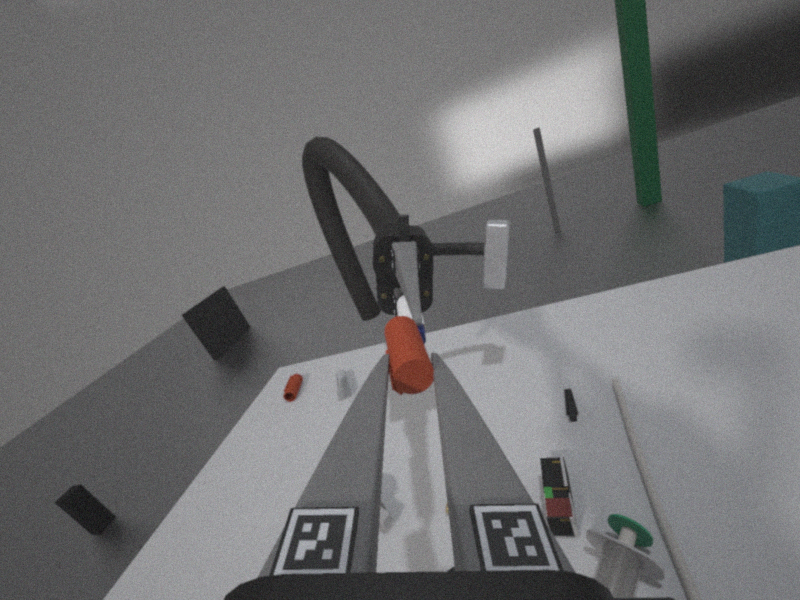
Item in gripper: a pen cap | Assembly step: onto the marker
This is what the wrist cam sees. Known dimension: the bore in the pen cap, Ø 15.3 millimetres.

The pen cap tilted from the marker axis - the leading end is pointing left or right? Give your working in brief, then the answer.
Leading end at [400, 330]
30 mm back along its center line: [409, 360]
If it were straight, that would be at [405, 360]
The difference has a component of 4.4 px right
At about 2.13 px/mm, that's 4.4 / 2.13 = 2.1 mm
Its rear end leans asin(2.1 / 30) = 4° that way, so its leading end points left
So: Left
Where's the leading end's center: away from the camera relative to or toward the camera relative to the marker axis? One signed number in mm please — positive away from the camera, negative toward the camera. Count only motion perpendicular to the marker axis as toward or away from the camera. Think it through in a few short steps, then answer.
Leading end at [400, 330], marker at [416, 347]
Gap along the axis ≈ 0.7 mm
Pushed straight on, it lands at [400, 329]
Its miss has a component of 19.9 px toward the camera
Scale that way ≈ 1.56 px/mm
Offset = 19.9 / 1.56 = 12.8 mm
So: -12.8
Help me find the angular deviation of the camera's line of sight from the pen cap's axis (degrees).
29
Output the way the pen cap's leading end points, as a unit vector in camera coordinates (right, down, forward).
[-0.15, -0.39, 0.91]
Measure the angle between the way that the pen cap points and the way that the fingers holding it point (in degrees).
8
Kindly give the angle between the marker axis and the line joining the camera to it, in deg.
32
